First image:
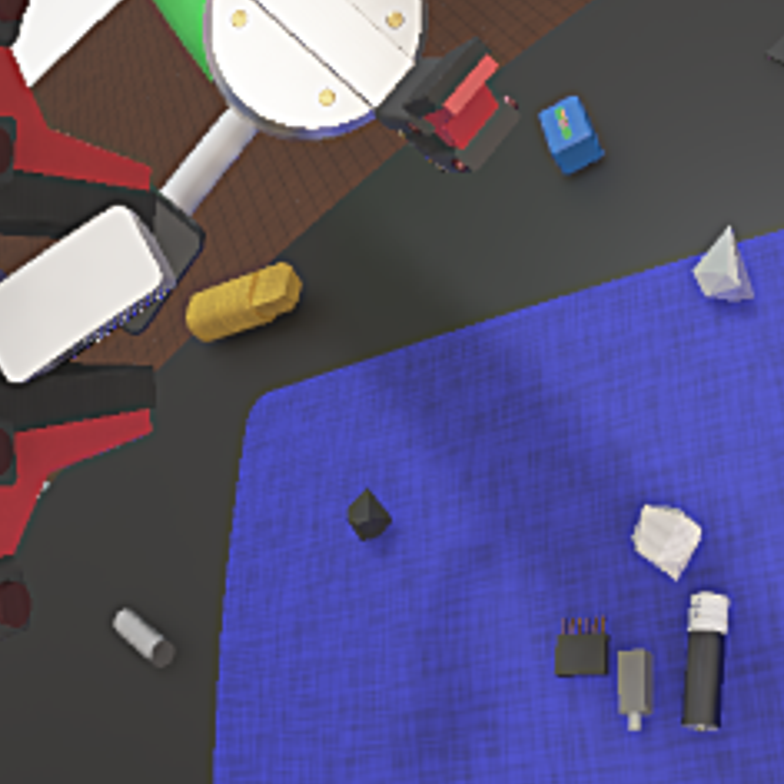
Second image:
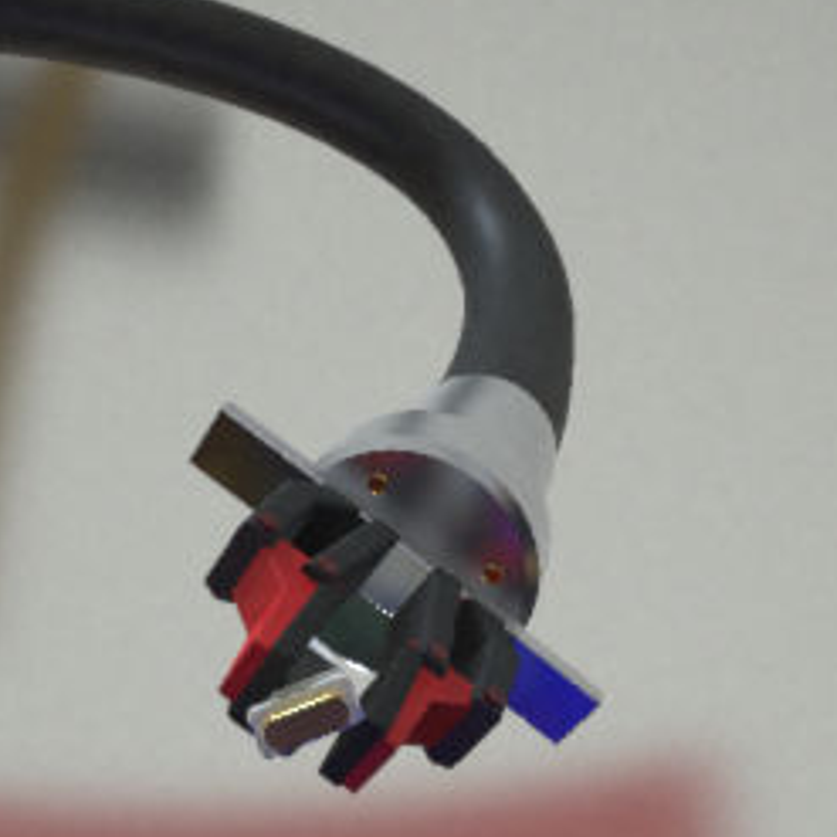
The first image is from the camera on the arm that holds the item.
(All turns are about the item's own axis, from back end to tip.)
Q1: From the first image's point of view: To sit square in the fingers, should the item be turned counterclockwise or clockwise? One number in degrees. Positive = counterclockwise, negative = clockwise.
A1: -31
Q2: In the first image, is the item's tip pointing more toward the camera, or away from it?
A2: Away
